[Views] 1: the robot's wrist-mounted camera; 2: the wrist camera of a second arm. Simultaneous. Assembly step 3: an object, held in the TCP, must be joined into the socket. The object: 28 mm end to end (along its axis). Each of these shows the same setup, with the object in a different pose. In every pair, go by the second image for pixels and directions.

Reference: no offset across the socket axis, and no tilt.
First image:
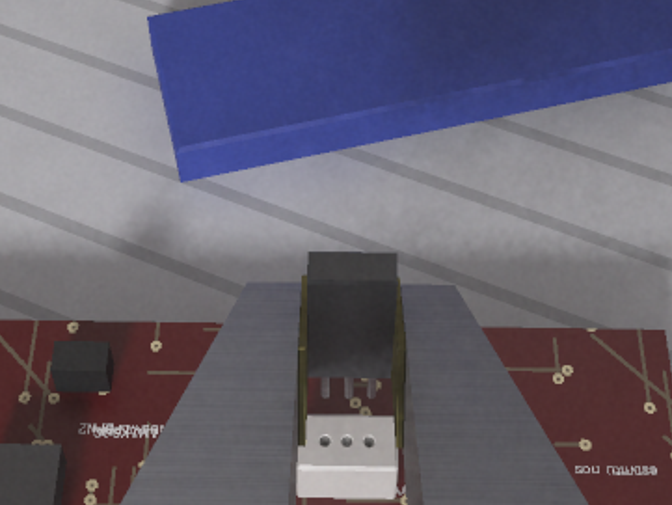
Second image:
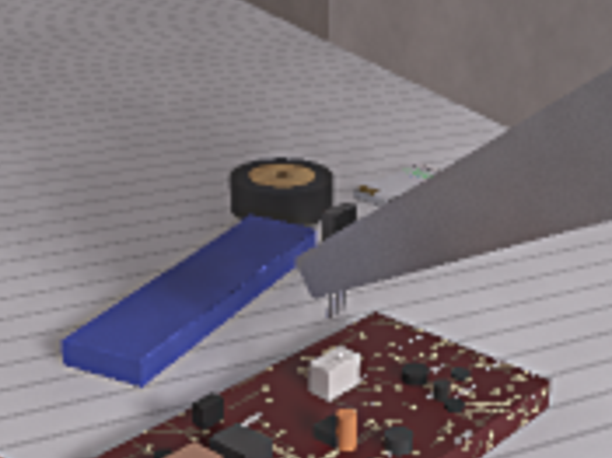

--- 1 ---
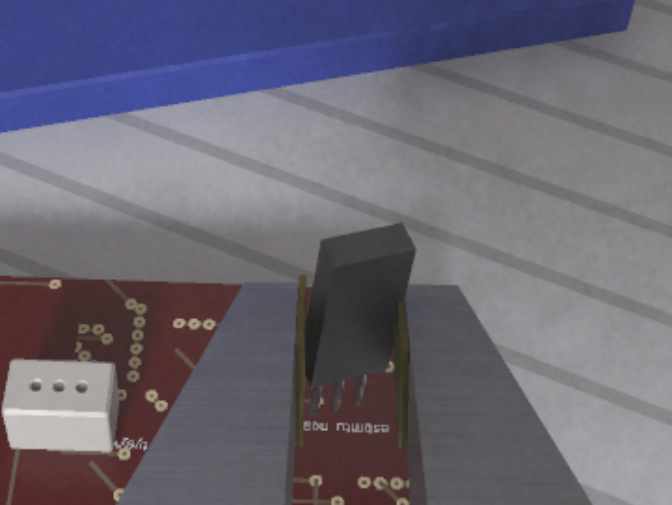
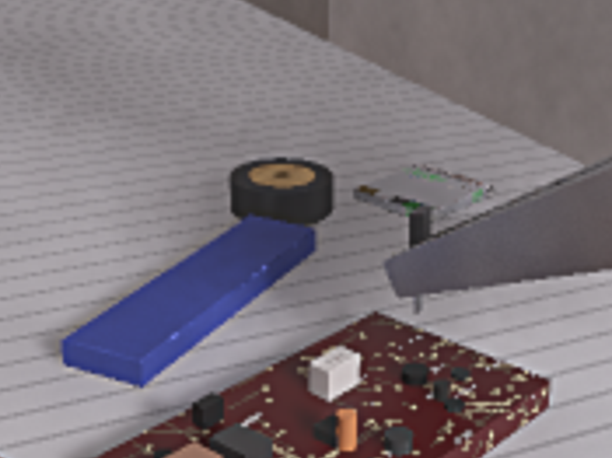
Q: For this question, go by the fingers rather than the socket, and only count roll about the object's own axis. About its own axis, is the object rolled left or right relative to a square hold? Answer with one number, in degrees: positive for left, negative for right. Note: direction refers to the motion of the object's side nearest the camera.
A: -21
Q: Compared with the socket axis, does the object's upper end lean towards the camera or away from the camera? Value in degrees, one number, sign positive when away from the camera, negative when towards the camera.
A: +7
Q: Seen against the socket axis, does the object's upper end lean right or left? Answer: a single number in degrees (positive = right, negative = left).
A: -2
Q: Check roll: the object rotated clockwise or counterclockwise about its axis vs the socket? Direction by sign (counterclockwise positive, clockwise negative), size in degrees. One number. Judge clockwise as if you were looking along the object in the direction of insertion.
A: +20
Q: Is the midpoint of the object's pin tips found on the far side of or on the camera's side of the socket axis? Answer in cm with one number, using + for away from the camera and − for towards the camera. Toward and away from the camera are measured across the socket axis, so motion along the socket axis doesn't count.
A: +2.3
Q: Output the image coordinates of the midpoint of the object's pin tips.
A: (418, 311)
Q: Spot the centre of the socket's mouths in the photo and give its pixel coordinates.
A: (335, 358)
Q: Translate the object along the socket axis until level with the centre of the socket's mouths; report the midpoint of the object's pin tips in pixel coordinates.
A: (418, 320)
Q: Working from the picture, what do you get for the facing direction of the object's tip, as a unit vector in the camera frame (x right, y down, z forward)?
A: [0.01, 0.93, 0.36]

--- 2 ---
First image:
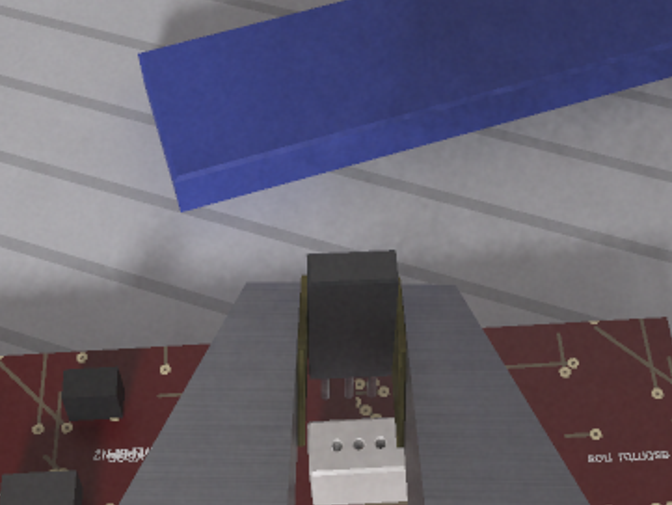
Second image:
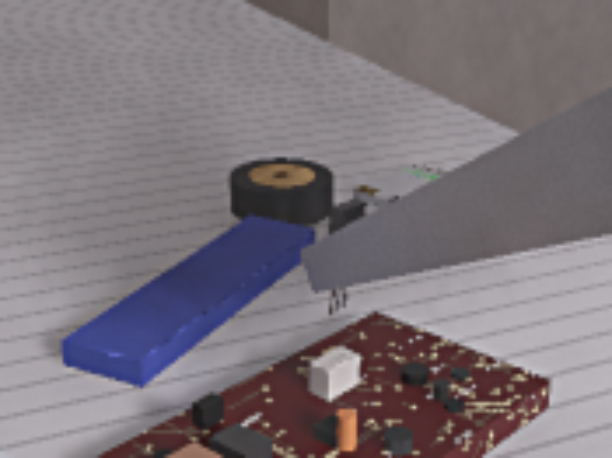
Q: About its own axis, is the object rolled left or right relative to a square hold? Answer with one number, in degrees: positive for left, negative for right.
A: -4
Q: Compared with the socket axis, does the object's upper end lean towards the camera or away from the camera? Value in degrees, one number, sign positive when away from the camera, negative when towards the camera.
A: 0
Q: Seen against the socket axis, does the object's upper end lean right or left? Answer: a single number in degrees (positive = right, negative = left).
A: +4
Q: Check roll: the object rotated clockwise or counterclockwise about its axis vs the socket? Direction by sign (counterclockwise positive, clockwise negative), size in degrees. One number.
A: +1
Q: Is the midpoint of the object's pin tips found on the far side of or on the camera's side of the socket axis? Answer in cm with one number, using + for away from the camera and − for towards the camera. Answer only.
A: -0.1
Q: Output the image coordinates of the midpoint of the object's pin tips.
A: (337, 310)
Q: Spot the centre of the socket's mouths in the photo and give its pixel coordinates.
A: (335, 358)
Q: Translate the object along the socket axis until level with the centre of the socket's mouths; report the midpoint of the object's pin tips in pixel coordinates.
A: (336, 360)
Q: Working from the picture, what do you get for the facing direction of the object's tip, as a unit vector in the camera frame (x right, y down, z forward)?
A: [-0.09, 0.88, 0.47]

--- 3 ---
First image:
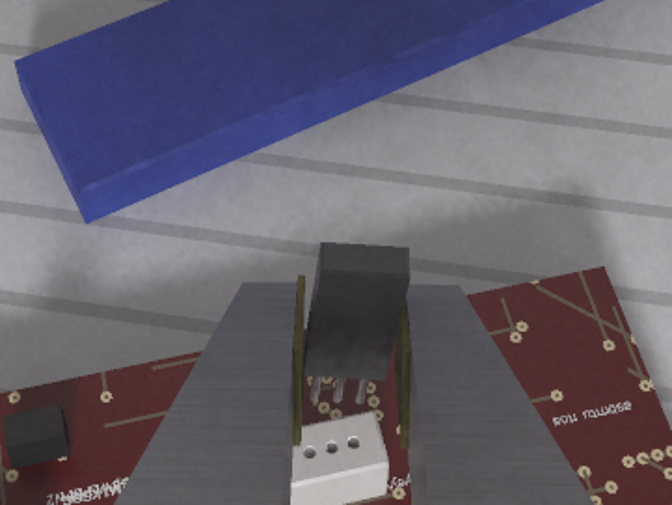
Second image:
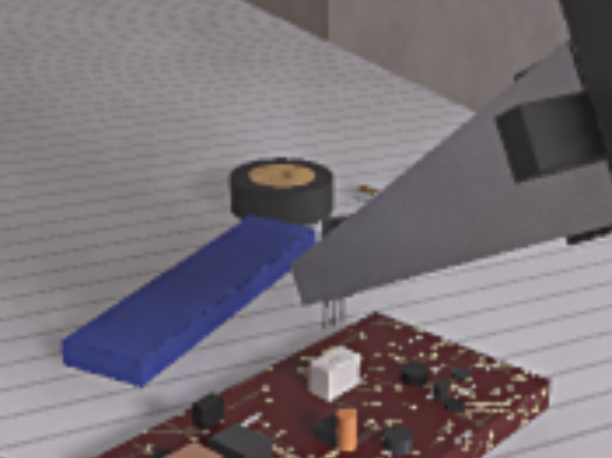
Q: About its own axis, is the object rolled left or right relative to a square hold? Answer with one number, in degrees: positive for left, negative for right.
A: 0
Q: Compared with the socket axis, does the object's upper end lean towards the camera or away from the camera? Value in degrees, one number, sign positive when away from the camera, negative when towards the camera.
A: +6
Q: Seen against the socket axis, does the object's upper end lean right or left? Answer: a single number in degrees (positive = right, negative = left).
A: +2
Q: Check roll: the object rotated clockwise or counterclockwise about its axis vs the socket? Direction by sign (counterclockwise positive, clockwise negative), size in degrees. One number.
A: -14
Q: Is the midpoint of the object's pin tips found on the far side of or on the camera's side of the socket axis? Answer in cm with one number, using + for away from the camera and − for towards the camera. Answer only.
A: +0.2
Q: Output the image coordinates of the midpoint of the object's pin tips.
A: (332, 325)
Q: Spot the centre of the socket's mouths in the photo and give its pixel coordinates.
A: (335, 358)
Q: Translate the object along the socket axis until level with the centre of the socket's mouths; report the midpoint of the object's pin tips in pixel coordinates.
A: (331, 354)
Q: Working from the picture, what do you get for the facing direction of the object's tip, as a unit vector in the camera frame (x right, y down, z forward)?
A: [-0.06, 0.92, 0.38]

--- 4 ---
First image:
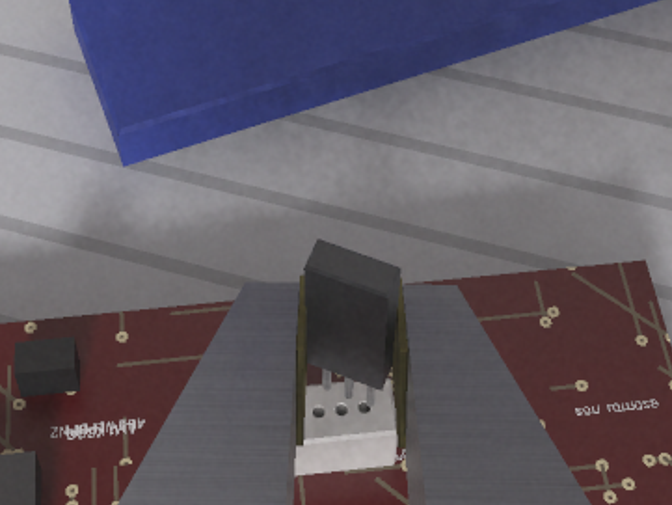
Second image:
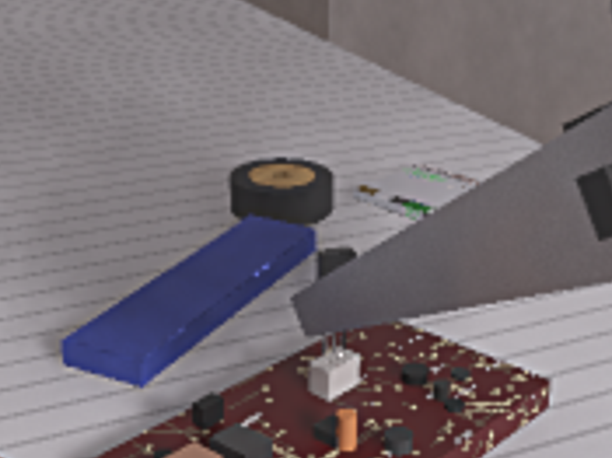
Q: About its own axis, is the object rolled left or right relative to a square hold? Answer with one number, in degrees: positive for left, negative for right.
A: +21
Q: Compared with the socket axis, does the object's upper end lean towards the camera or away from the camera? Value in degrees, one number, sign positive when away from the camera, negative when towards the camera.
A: -1
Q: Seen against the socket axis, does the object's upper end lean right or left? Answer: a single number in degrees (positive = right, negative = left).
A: 0
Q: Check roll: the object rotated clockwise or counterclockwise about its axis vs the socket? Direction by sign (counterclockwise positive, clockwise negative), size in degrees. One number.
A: -29
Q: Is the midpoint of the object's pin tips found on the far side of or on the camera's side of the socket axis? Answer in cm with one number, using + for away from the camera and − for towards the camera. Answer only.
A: +0.1
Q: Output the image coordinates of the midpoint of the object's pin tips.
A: (333, 351)
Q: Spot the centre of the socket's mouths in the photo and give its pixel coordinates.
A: (335, 358)
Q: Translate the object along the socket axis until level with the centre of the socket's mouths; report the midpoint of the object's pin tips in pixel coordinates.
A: (333, 355)
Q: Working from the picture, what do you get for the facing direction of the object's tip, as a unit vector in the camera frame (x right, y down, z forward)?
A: [-0.01, 0.88, 0.48]
